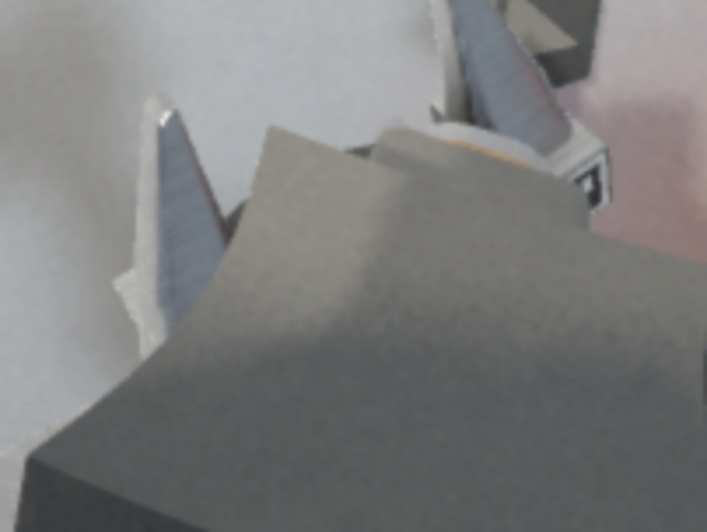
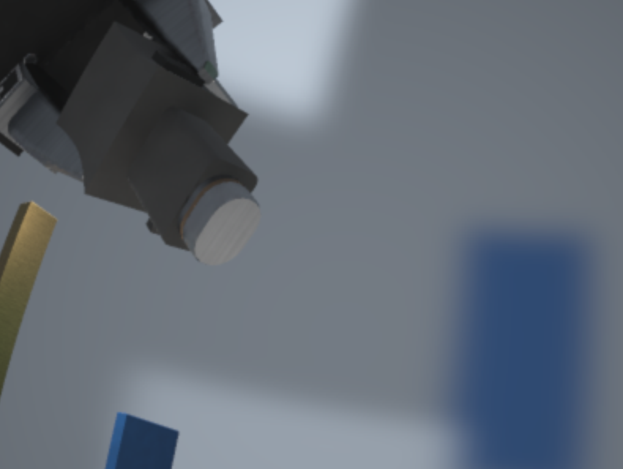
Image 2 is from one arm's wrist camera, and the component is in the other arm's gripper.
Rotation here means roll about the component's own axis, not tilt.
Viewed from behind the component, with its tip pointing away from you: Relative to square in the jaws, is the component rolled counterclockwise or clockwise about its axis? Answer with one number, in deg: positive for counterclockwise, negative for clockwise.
-19

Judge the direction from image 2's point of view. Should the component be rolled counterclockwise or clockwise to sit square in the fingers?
Clockwise

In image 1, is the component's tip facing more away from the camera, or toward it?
Away

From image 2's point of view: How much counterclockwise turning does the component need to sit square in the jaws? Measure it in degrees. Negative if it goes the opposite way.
-19
